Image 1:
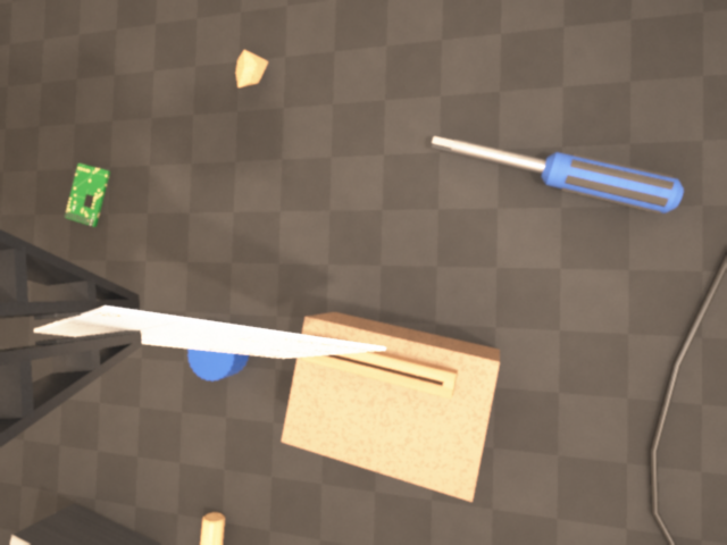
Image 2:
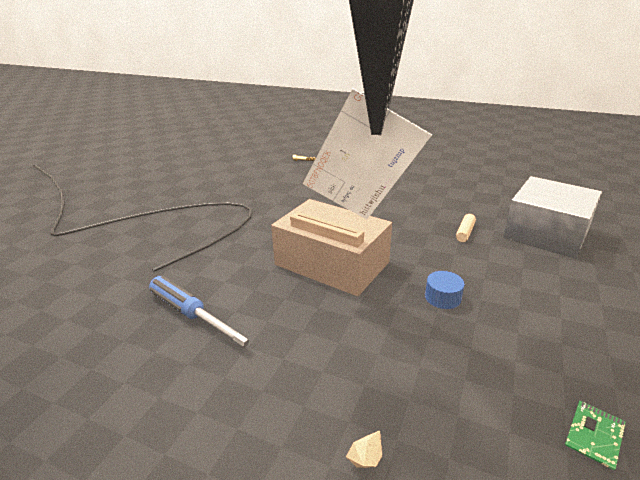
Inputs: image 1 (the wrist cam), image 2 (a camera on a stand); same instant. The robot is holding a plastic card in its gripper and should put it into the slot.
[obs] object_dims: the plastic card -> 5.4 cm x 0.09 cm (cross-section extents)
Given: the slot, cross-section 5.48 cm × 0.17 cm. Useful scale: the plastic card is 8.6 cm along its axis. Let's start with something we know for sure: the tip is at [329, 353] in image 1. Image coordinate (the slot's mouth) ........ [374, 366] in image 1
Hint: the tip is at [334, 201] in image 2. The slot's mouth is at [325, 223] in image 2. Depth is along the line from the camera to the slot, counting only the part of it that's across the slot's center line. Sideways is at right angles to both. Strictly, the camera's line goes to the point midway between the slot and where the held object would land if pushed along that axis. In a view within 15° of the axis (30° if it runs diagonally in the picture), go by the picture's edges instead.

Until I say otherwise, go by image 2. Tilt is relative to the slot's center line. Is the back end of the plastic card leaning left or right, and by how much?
Right, 23.0°
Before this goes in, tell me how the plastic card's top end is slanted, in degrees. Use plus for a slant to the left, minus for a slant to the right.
-23.0°
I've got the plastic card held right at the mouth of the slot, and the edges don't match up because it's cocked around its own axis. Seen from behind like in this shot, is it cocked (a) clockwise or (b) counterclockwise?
b
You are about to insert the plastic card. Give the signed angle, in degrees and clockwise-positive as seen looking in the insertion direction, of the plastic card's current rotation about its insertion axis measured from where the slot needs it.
-17.1°
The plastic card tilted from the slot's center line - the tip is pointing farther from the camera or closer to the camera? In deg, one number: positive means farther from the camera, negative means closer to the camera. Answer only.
22.0
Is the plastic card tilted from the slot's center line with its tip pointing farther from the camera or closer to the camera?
farther
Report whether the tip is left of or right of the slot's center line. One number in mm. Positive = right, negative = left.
6.9
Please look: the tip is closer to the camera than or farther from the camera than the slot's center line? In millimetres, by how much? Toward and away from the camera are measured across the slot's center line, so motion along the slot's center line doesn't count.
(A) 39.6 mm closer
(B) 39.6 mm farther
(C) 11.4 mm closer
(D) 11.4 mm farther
C
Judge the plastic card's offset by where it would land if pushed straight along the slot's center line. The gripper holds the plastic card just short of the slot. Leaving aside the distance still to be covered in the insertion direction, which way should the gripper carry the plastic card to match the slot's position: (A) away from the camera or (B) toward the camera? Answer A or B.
A
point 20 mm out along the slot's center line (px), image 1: [361, 375]
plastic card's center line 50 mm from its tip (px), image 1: [200, 337]
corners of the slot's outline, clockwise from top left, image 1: [313, 349], [441, 381], [440, 385], [313, 353]
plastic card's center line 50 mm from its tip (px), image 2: [365, 154]
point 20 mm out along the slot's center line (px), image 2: [325, 200]
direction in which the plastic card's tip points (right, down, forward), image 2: [-0.37, 0.55, 0.75]
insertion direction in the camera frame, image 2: [0.02, 0.85, 0.53]
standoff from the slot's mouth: 24.7 mm
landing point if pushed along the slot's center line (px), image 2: [335, 230]
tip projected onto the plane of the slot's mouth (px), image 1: [349, 345]
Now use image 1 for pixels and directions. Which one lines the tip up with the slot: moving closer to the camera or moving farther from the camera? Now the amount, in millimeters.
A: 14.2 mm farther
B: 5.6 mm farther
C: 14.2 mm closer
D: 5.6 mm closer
D
